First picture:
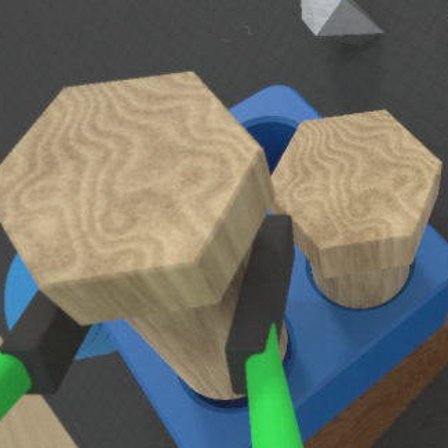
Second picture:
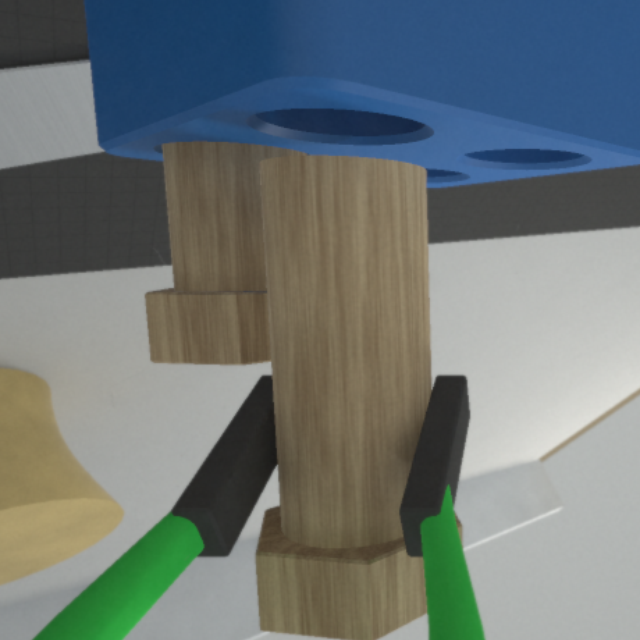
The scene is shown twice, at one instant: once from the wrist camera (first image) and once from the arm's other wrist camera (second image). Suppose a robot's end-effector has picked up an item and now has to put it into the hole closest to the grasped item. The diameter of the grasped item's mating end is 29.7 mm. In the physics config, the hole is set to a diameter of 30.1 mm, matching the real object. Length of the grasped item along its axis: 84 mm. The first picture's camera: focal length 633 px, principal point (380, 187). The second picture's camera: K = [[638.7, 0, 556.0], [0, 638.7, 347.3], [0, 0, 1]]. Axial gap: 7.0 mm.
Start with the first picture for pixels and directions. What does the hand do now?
It's lined up and straight, so push it straight in.
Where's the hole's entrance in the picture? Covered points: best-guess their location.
(236, 351)
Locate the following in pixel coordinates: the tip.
(231, 342)
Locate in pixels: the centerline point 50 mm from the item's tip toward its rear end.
(181, 261)
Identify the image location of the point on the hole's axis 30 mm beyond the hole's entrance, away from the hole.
(211, 311)
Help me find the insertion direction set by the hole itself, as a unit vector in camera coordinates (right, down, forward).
[0.00, 0.53, 0.85]
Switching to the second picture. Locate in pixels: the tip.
(345, 168)
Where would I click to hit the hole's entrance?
(344, 129)
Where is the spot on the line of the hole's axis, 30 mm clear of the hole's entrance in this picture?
(351, 290)
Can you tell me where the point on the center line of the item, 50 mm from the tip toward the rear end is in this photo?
(356, 426)
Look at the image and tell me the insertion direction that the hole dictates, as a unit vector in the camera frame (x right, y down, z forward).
[0.00, -0.99, -0.13]
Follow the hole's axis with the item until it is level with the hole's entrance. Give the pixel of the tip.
(343, 129)
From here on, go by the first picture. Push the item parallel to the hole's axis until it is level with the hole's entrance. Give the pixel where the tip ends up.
(236, 350)
